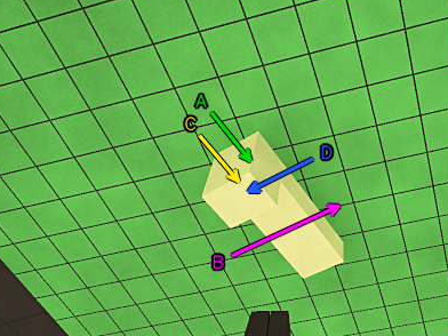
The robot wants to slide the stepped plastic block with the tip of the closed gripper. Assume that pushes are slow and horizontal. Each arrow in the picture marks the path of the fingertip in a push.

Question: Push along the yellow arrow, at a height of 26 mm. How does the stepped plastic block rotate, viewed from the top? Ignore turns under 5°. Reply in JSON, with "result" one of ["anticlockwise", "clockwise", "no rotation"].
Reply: {"result": "no rotation"}
